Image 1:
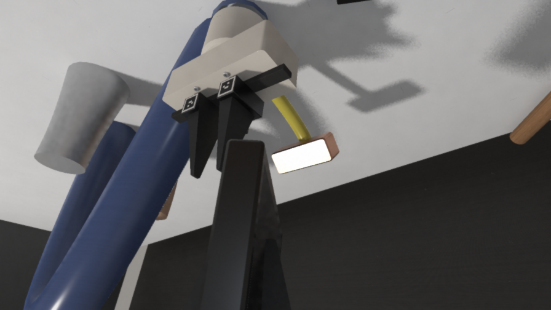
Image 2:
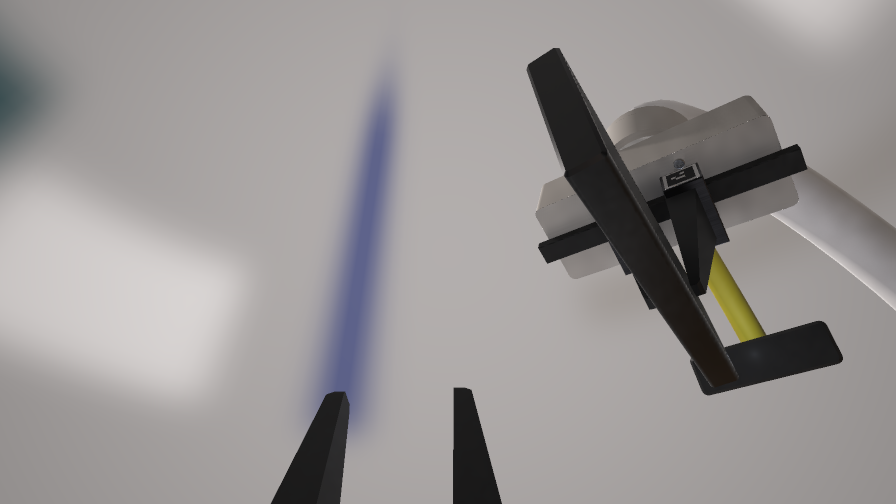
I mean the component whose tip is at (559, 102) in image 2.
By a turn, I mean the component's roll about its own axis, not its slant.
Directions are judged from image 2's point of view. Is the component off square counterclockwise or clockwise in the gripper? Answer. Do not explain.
Counterclockwise
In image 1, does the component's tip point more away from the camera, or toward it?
Away
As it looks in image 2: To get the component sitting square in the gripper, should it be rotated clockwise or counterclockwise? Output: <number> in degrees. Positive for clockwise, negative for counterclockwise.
+7
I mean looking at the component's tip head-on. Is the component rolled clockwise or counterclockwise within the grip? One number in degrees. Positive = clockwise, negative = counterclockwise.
-7
